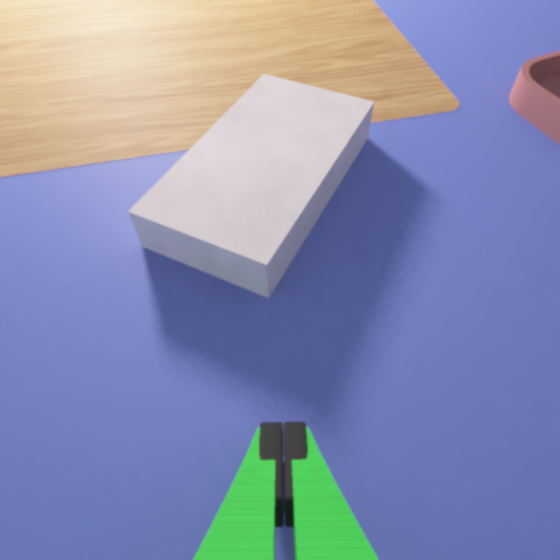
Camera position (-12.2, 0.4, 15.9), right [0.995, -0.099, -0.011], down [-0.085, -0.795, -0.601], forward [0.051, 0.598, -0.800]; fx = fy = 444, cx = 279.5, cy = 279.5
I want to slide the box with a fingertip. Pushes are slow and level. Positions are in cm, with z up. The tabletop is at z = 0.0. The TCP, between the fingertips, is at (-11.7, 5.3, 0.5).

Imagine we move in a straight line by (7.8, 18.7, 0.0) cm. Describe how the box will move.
It slides along with almost no turn.
